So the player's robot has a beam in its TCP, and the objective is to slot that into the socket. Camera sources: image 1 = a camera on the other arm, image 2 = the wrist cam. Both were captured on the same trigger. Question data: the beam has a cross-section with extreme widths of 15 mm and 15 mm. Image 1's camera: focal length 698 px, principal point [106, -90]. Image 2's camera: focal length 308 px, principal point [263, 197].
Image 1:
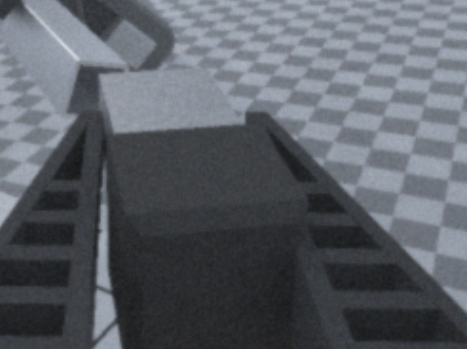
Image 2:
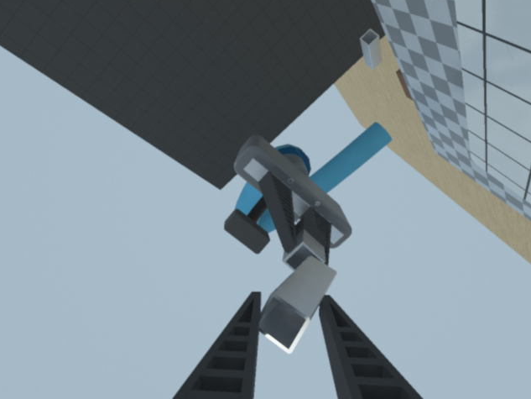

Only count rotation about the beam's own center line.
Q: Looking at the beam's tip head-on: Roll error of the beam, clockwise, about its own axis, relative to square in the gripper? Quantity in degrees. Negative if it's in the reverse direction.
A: -25
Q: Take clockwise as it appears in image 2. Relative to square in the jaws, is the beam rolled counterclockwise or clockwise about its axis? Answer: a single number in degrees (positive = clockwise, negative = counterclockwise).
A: 25
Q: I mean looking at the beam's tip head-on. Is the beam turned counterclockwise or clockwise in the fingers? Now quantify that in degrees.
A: Counterclockwise, 25°
